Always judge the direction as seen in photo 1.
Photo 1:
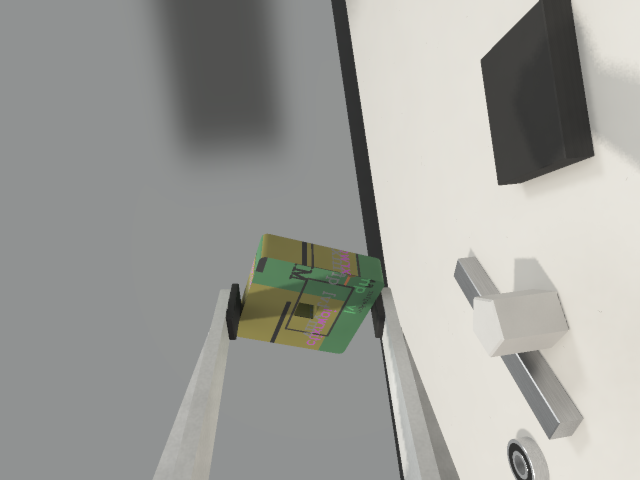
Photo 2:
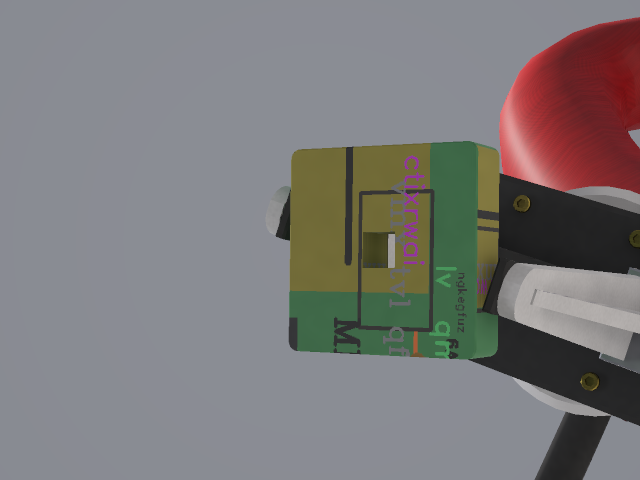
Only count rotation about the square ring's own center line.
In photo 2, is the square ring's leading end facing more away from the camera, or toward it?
Toward
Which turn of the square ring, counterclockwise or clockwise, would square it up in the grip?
Counterclockwise
